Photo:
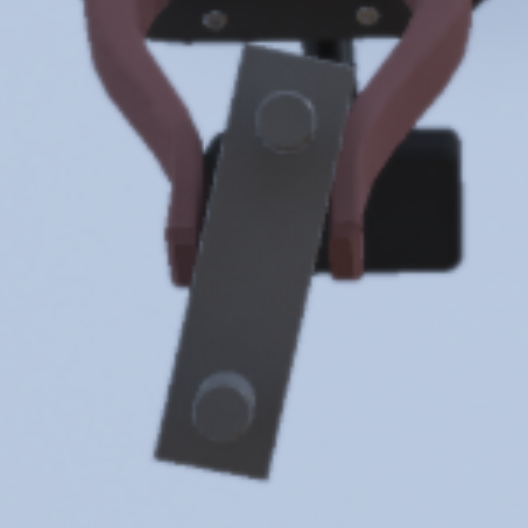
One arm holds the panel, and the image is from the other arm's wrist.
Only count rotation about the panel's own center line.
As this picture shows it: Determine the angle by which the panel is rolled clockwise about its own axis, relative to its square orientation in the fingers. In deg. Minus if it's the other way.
14.4
